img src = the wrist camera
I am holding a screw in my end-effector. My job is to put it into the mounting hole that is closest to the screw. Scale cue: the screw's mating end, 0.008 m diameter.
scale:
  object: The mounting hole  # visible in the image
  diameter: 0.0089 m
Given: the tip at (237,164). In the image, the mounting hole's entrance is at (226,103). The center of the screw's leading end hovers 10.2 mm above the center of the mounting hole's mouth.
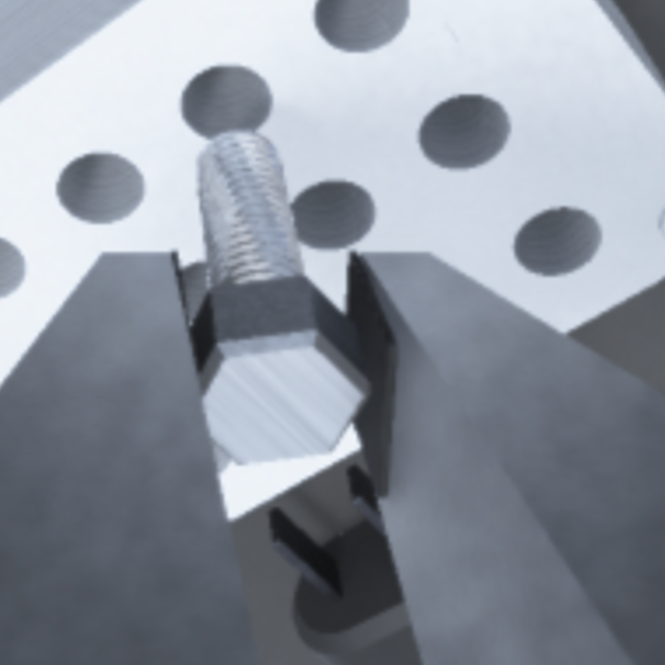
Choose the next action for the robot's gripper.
It's lined up and straight, so guide it straight in.
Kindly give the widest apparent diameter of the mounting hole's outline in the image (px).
93 px
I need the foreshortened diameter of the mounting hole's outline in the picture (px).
77 px
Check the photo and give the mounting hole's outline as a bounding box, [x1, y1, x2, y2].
[180, 64, 272, 141]
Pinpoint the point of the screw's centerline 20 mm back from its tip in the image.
(261,309)
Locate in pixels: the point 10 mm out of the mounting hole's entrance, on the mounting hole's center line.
(235,163)
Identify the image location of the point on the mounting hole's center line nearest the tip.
(235,164)
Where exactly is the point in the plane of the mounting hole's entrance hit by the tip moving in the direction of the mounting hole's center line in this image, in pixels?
(228,103)
